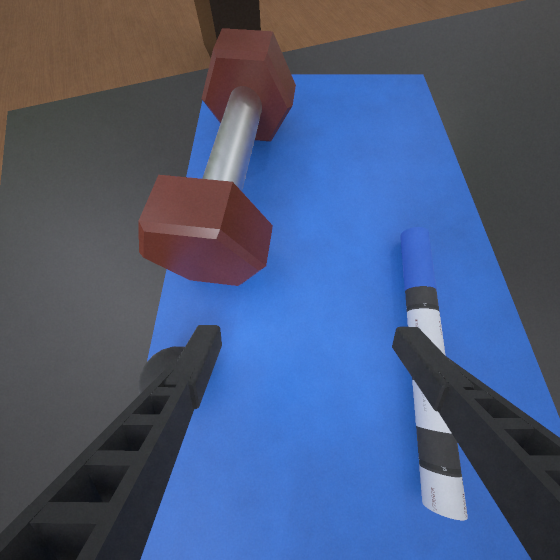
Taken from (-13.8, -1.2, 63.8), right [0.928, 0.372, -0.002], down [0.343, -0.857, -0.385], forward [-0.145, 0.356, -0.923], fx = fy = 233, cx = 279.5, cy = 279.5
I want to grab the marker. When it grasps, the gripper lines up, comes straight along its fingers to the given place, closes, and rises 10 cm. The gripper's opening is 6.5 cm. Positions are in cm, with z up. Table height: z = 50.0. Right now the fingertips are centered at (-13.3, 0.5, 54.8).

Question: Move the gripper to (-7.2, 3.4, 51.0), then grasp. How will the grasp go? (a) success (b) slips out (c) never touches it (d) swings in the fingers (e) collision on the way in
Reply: a

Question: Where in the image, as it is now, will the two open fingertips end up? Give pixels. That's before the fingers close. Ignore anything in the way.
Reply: (364, 338) and (485, 339)

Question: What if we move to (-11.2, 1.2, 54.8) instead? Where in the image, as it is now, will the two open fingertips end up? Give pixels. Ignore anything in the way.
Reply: (281, 340) and (454, 342)
